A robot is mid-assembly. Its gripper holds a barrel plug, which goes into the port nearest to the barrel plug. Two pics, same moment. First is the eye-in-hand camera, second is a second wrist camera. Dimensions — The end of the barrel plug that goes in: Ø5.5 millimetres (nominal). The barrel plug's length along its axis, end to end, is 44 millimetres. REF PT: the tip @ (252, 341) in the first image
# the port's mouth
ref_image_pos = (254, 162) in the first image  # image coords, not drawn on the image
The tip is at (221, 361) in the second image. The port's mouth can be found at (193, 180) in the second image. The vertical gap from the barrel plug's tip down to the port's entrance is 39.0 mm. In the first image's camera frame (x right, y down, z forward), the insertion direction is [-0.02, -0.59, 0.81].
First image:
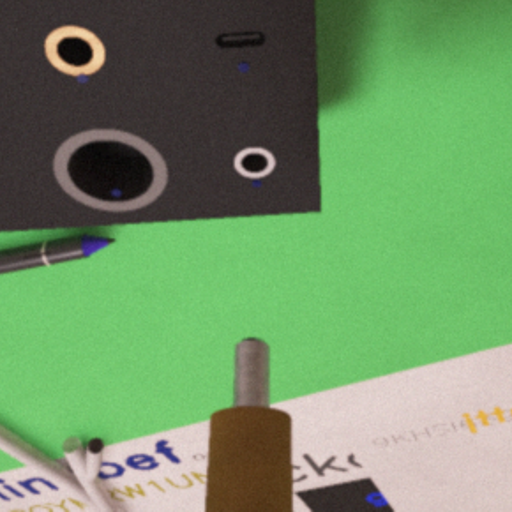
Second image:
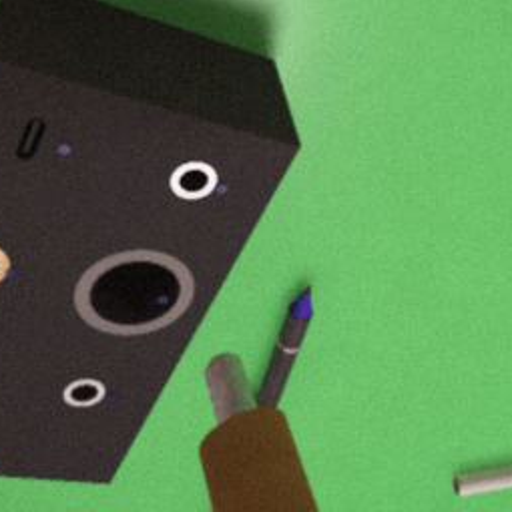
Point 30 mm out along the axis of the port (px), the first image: (254, 286)
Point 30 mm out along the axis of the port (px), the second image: (205, 306)
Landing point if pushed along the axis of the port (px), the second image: (202, 185)
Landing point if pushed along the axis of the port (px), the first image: (252, 169)
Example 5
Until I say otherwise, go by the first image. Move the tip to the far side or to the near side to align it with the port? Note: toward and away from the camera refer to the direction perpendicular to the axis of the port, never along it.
Near side
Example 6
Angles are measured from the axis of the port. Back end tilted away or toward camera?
away
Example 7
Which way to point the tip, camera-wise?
Away from the camera.
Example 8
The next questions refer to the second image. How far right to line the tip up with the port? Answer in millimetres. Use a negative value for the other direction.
-1.5
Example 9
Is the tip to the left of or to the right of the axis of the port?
Right
